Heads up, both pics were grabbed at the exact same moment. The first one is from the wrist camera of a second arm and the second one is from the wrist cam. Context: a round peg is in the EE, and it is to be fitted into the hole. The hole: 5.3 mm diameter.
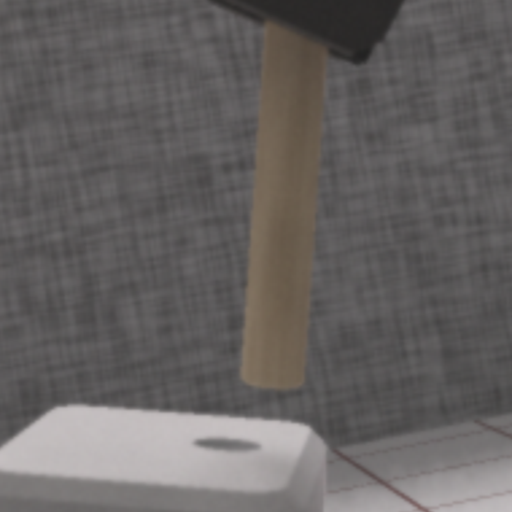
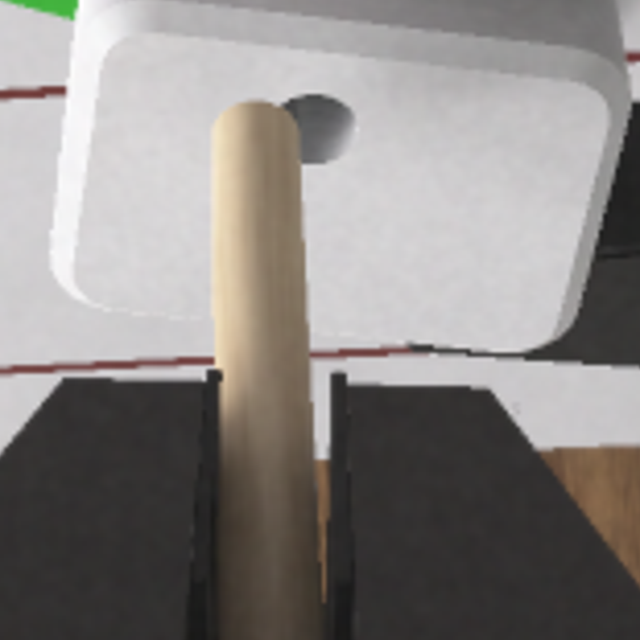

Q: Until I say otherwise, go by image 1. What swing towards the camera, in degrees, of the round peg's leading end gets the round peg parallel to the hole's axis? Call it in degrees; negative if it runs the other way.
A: +2
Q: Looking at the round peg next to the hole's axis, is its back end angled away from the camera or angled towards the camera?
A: Towards
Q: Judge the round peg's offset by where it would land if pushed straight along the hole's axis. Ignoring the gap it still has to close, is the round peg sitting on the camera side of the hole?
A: No
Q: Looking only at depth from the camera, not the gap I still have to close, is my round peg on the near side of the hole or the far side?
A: It's on the far side.
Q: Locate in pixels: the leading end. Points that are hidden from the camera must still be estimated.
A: (272, 383)
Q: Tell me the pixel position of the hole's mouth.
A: (227, 444)
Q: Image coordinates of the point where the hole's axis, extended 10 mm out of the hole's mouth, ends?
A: (234, 313)
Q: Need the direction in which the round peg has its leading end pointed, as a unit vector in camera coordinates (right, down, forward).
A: [-0.07, 1.00, 0.06]
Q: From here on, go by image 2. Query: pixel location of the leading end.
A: (255, 131)
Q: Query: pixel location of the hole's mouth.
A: (313, 129)
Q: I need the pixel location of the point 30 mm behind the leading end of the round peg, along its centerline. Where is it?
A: (267, 520)
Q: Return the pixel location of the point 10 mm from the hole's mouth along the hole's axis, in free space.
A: (313, 242)
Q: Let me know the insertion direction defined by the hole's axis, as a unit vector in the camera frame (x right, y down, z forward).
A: [0.00, -0.53, 0.85]
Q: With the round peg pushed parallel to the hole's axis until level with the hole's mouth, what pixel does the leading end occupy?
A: (256, 84)
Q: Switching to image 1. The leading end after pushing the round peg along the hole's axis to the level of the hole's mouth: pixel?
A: (269, 439)
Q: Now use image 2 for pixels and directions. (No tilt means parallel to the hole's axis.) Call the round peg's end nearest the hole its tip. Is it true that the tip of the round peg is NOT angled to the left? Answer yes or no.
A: no
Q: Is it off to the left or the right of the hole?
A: left
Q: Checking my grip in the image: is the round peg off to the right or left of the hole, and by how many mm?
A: Left, 3.3 mm
